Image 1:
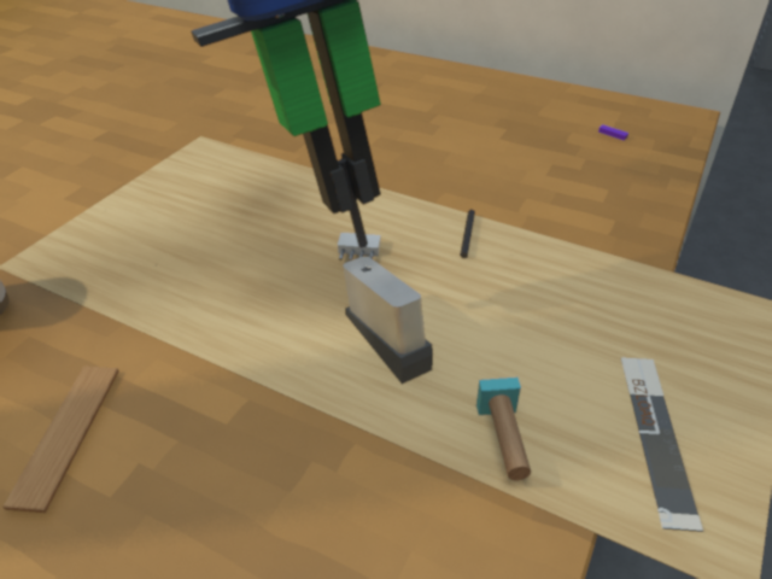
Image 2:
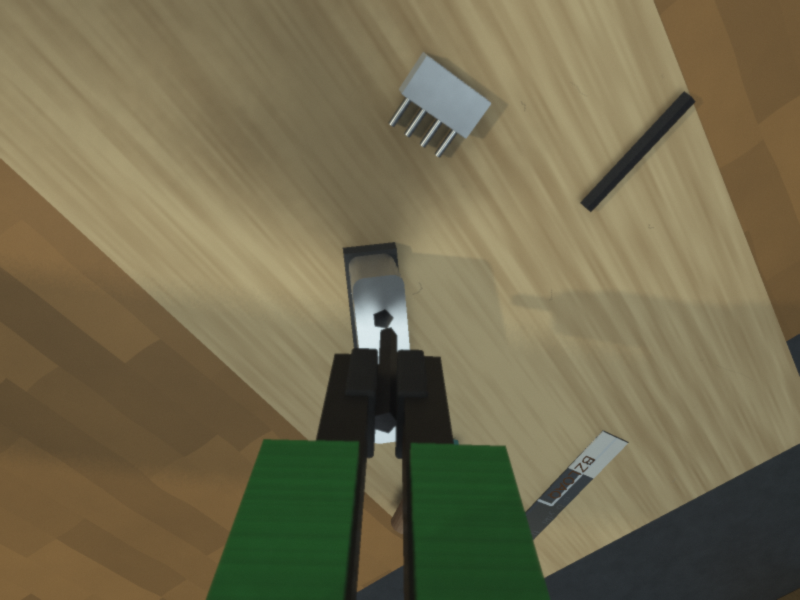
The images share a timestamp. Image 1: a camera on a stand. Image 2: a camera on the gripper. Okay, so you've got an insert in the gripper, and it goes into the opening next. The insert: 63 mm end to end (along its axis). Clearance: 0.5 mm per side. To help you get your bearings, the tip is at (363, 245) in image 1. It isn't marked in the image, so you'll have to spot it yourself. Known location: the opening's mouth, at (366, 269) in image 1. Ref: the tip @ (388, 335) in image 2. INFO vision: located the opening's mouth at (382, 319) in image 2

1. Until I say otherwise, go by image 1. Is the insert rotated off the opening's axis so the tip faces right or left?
Right

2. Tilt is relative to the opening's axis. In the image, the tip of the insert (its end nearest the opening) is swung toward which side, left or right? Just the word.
right

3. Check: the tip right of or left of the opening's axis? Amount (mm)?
Right, 0.2 mm

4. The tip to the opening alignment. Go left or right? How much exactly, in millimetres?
Left, 0.2 mm

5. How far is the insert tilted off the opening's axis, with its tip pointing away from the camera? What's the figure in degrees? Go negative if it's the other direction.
4.4
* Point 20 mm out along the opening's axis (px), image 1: (362, 243)
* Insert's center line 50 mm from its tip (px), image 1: (346, 179)
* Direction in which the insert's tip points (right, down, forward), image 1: [0.20, 0.80, 0.56]
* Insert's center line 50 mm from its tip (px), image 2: (385, 400)
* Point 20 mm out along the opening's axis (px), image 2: (388, 337)
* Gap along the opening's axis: 18.2 mm
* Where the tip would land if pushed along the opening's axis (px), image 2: (383, 319)
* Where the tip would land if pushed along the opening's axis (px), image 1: (366, 269)

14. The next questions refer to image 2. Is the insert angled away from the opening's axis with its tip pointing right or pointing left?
Right

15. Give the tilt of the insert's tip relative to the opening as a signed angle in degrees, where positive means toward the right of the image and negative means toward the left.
+7.0°
